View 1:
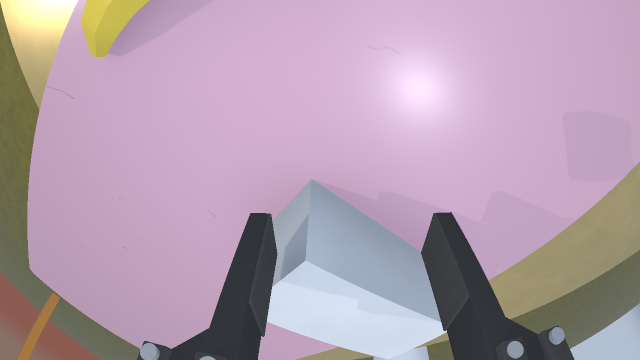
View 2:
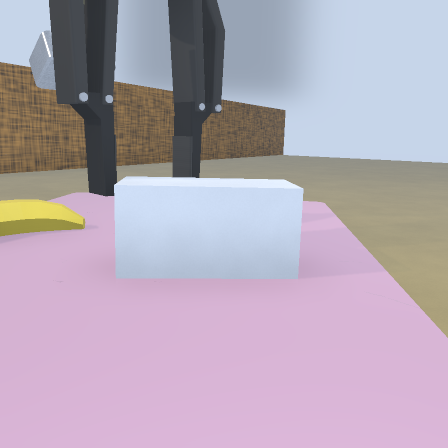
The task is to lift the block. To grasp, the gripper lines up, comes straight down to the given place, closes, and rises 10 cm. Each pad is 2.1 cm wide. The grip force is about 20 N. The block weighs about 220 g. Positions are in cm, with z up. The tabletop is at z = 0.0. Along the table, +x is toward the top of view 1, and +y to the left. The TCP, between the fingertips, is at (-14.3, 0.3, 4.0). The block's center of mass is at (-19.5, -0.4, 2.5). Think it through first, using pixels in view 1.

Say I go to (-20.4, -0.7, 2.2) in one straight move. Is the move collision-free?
Path of the gripper's tip: (352, 235) to (360, 290)
Height above the table: 4.0 cm to 2.2 cm
After 0.6 cm, a finger hits the block at (277, 283).
Answer: No.
